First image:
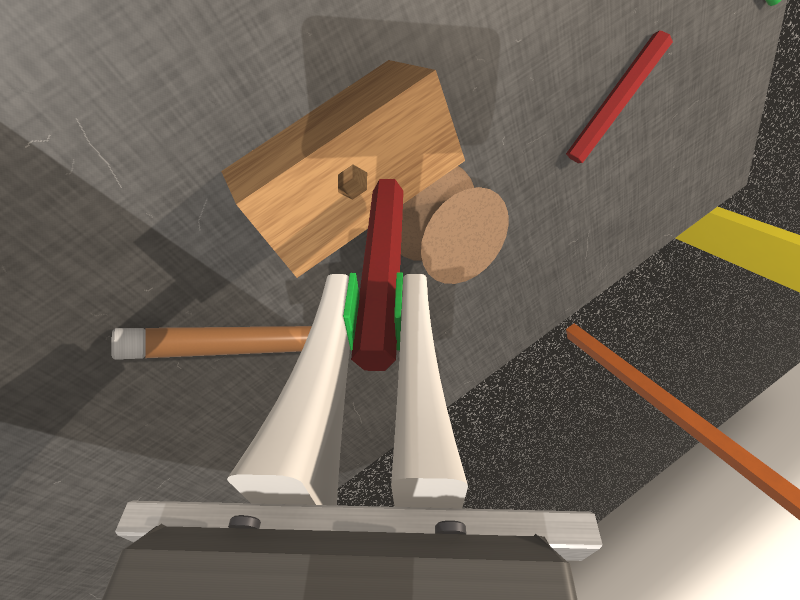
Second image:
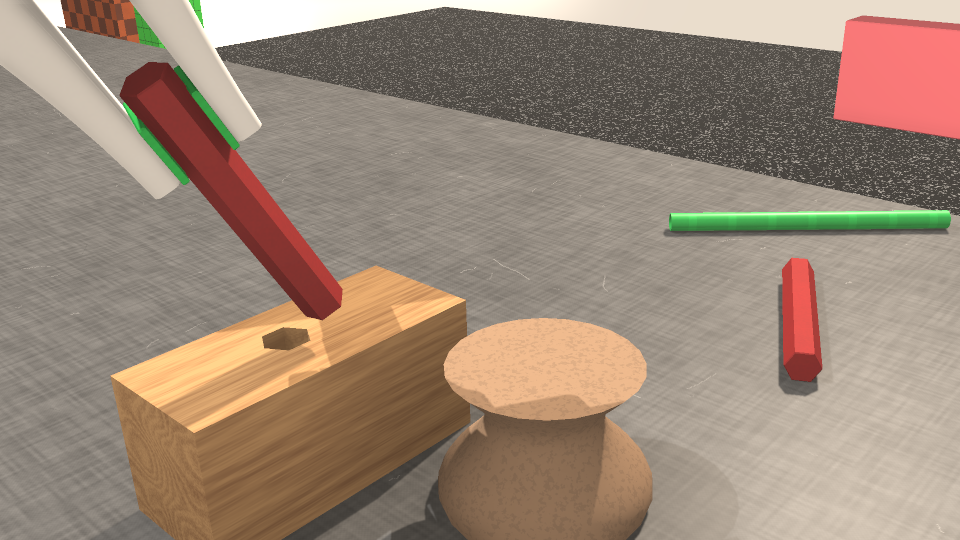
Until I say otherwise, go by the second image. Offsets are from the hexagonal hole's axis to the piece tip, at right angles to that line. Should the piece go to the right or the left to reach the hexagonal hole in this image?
The left
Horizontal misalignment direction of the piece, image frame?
right
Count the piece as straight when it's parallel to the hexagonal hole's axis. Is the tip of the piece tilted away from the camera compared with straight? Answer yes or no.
yes
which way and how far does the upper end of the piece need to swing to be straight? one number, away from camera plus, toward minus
+19.6°
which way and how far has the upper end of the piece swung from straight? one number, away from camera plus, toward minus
-19.6°
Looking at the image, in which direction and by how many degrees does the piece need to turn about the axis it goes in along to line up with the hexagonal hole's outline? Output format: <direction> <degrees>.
counterclockwise 20.5
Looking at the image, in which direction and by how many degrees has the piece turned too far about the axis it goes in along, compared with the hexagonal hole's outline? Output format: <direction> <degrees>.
clockwise 20.5
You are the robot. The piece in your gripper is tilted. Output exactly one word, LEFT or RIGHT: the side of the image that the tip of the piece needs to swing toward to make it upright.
LEFT
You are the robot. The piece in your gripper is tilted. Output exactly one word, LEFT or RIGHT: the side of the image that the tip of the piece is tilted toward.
RIGHT
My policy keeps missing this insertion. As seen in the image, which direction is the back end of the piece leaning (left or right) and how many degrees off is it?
Left, 24.5 degrees
